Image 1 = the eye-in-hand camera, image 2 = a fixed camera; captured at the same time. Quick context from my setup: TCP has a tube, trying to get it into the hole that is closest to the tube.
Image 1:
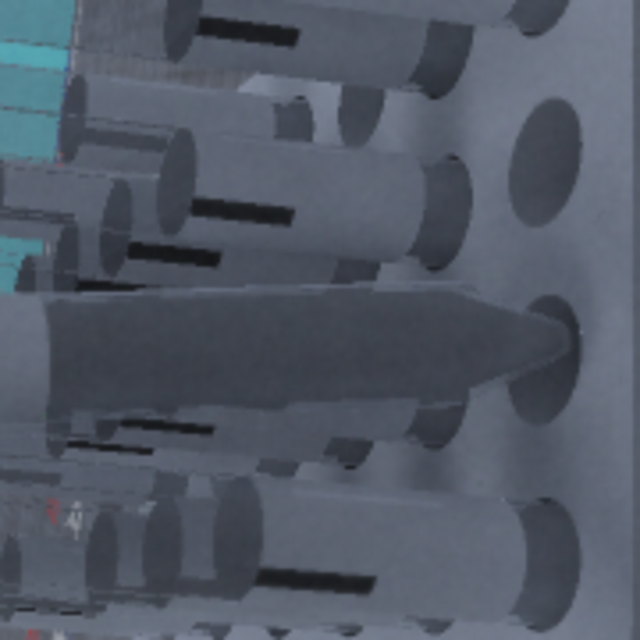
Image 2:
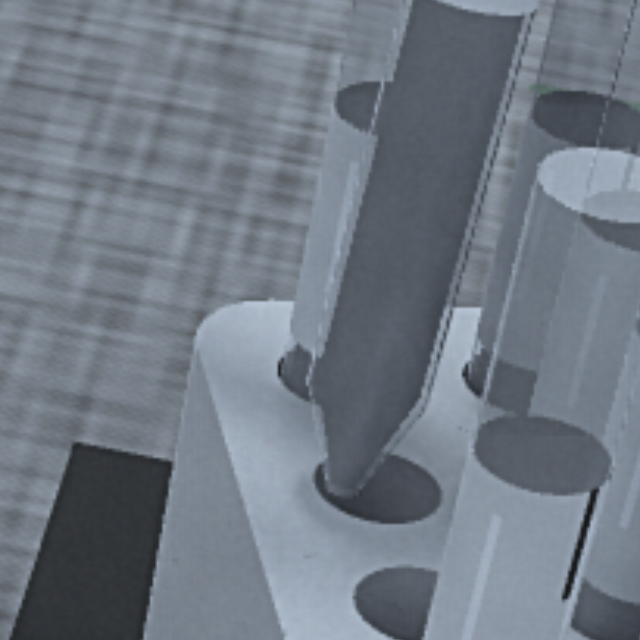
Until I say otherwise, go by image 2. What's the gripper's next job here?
Swing the tube's back end 2° to the left and 8° toward the viewer, pivoting on its tip. Move the tube 3.6 mm to the right and 2.6 mm away from the viewer. Then push it straight in.
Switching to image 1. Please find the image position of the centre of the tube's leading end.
(563, 339)
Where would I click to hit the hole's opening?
(542, 360)
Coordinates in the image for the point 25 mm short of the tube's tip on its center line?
(317, 348)
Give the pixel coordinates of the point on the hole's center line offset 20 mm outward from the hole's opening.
(356, 341)
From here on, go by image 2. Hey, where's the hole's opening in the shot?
(377, 486)
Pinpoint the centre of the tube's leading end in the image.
(341, 489)
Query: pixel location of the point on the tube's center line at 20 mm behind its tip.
(388, 311)
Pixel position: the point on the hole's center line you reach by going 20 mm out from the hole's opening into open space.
(415, 318)
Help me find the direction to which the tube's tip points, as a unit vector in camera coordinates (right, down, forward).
[-0.17, 0.84, 0.52]
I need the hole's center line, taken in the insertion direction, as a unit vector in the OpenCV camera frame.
[-0.10, 0.77, 0.63]
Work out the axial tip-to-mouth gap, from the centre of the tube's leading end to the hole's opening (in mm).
0.4
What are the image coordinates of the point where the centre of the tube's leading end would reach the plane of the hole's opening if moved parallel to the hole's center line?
(340, 493)
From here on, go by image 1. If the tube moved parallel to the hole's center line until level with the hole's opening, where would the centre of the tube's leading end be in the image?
(566, 339)
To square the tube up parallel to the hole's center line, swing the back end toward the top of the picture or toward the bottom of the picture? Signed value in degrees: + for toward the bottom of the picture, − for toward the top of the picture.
-8
